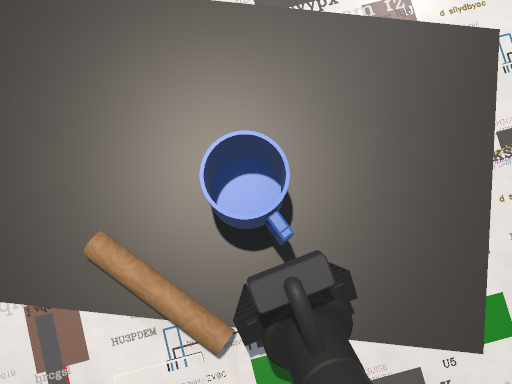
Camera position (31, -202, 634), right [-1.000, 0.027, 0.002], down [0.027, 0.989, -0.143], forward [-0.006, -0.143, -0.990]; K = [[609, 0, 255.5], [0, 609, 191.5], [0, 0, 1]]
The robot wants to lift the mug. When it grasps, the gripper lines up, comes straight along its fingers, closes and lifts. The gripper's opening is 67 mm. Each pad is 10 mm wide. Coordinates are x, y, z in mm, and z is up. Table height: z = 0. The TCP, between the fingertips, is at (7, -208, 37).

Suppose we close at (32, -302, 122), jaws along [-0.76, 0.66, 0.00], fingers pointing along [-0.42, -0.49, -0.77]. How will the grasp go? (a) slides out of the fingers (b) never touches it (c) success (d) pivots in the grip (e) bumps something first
b
